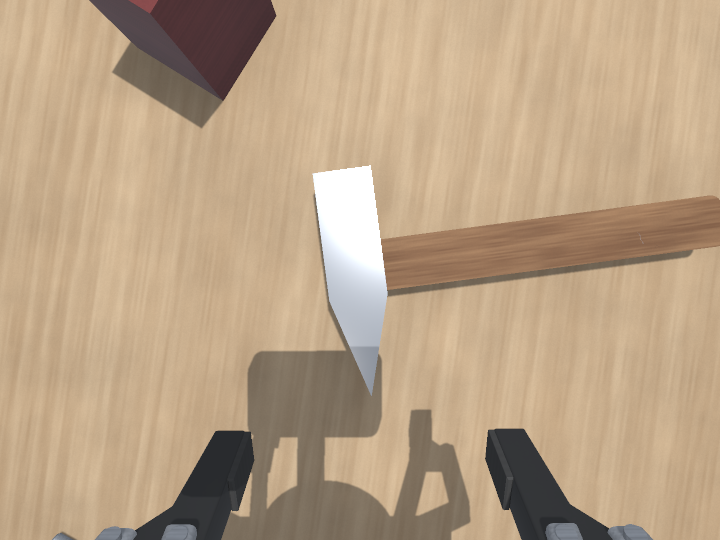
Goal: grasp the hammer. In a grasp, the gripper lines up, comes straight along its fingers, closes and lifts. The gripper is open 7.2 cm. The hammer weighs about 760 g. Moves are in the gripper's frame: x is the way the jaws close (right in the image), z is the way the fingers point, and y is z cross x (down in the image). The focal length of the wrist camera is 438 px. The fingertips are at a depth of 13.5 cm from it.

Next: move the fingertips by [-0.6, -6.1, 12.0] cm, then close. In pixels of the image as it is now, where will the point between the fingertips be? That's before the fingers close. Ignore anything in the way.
[354, 185]

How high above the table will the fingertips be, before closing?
3.2 cm

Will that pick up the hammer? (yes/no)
no
